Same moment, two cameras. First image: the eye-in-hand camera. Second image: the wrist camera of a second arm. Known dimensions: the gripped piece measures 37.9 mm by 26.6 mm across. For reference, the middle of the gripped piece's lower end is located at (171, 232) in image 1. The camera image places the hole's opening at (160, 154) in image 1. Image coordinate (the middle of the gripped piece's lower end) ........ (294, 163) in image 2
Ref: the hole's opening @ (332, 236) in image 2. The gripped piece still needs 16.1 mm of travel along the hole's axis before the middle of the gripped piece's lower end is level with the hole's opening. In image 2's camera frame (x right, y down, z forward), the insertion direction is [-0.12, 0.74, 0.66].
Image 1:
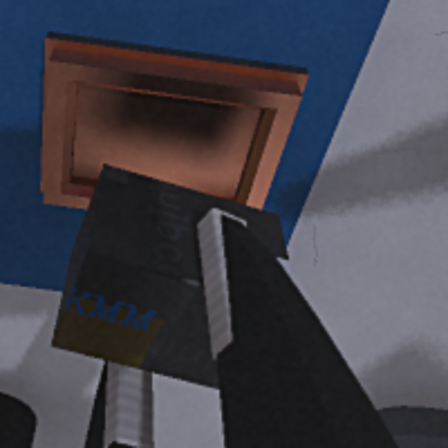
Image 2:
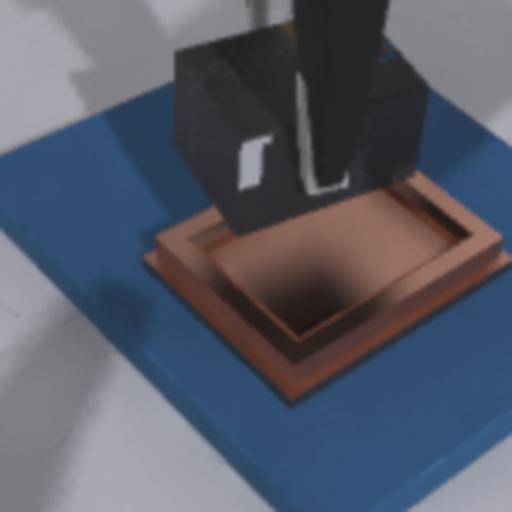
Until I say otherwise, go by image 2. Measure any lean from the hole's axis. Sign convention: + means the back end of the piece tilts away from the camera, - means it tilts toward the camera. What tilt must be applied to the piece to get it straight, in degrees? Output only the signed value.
+3
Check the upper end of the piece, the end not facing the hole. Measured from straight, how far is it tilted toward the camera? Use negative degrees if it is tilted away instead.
3°
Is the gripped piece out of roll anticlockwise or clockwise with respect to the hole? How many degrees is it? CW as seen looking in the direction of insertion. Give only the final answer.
10° clockwise
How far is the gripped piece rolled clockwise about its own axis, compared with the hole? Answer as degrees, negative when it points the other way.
10
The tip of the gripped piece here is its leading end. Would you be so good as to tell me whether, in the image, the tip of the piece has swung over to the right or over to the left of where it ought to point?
It has swung 3° over to the left.
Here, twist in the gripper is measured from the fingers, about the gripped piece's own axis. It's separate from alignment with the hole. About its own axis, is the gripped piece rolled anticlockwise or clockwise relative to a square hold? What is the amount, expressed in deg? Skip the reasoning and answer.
12° anticlockwise
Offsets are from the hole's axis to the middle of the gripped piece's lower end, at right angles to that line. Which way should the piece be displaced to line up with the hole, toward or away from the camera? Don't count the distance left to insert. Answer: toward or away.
toward
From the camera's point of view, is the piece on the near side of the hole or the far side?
The far side.
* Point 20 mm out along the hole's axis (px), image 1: (157, 219)
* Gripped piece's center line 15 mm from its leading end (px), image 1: (170, 288)
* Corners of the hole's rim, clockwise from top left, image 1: (75, 88), (266, 115), (235, 212), (68, 189)
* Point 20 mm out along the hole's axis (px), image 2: (336, 161)
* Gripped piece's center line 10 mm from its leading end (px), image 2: (298, 125)
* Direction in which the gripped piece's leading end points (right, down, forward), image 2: [-0.17, 0.71, 0.69]
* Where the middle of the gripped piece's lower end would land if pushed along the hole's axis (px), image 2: (293, 224)
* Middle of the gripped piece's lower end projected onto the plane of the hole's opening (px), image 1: (172, 180)
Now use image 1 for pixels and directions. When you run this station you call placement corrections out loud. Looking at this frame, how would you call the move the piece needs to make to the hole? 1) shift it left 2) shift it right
1
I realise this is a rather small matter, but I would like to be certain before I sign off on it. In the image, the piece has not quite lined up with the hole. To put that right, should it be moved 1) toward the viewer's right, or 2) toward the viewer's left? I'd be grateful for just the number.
2
